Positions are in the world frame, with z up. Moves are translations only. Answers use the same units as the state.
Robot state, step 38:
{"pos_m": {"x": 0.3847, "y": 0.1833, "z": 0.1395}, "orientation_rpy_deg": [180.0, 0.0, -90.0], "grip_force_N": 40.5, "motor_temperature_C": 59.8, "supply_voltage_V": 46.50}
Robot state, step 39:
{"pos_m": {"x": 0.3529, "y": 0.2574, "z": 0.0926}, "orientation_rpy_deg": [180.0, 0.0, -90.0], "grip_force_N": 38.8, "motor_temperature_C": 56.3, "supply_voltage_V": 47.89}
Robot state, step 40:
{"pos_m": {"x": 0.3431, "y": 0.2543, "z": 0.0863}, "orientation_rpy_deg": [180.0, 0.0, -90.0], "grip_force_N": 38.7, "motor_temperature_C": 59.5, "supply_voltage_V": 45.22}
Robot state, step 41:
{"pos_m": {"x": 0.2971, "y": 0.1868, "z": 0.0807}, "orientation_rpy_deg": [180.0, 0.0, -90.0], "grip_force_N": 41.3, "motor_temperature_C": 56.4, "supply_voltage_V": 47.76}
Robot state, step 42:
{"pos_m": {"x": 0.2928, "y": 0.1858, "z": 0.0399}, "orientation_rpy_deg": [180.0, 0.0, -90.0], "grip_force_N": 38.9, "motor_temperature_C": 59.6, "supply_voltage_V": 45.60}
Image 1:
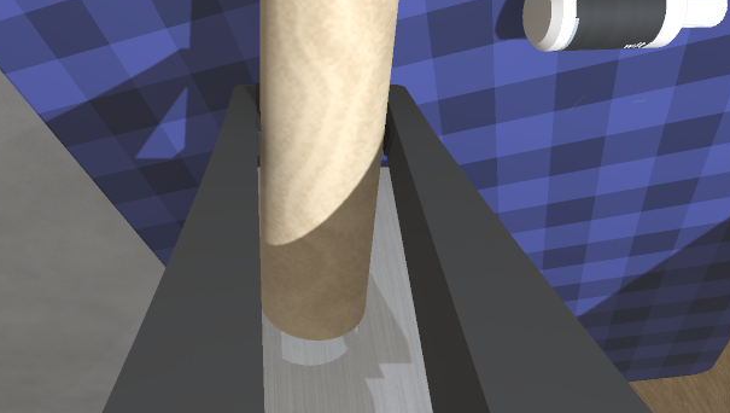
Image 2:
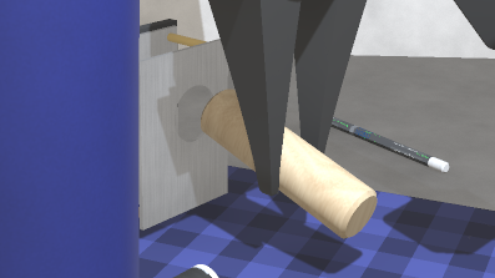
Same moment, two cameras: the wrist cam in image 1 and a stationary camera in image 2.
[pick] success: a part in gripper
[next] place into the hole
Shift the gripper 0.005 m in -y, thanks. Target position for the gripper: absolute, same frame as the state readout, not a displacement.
{"x": 0.2928, "y": 0.1808, "z": 0.0399}
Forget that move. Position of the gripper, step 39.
{"x": 0.3529, "y": 0.2574, "z": 0.0926}
